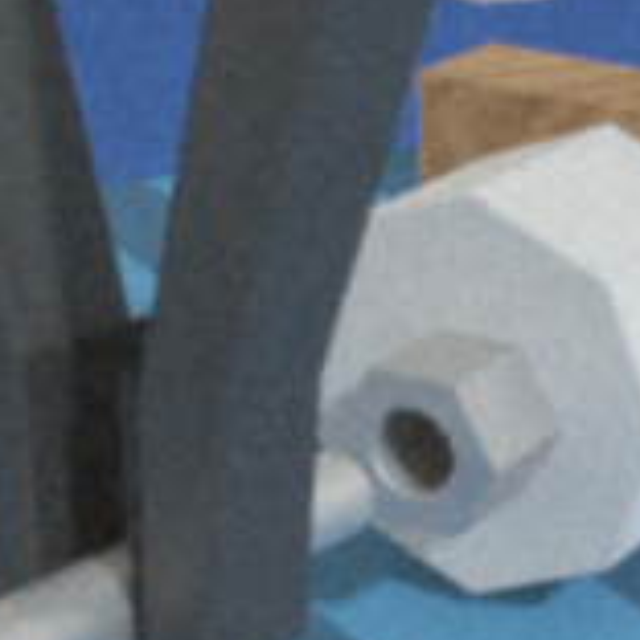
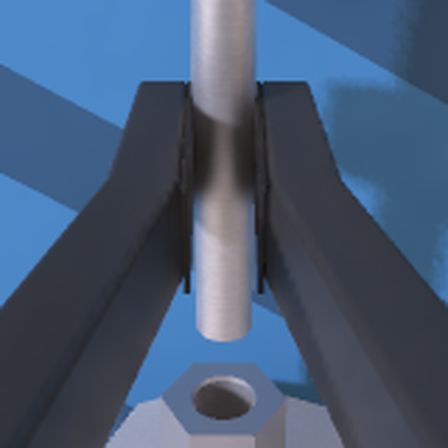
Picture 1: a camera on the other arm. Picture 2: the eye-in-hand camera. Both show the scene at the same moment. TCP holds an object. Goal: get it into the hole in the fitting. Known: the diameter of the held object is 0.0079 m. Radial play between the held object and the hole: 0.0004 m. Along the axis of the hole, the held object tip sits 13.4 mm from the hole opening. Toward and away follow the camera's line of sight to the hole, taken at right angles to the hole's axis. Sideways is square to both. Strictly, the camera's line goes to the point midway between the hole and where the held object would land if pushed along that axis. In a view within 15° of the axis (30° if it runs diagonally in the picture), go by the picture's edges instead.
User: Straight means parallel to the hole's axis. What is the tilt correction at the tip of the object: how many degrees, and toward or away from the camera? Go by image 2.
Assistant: 4° toward the camera

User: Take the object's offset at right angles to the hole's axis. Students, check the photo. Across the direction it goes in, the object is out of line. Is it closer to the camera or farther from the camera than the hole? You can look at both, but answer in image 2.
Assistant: Closer

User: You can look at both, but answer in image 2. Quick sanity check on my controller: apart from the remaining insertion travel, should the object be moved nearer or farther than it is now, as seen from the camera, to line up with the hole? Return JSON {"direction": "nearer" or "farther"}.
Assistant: {"direction": "farther"}

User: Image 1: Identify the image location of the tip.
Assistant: [335, 494]

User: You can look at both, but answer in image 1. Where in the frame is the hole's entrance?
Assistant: [412, 453]

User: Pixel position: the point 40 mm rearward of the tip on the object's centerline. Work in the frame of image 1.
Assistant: [55, 630]

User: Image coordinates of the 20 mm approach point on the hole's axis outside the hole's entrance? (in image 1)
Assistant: [295, 526]

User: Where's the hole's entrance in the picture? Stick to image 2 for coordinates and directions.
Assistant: [223, 397]

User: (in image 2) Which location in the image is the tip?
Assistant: [224, 322]

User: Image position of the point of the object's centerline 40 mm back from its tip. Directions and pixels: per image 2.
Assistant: [224, 65]

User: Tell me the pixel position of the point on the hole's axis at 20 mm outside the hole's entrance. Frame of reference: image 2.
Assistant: [223, 279]

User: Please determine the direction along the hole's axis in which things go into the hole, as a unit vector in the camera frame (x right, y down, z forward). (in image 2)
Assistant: [0.00, 0.93, 0.36]

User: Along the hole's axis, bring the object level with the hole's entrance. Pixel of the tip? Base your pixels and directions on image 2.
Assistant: [223, 400]

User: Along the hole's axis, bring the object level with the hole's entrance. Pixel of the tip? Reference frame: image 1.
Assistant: [411, 447]
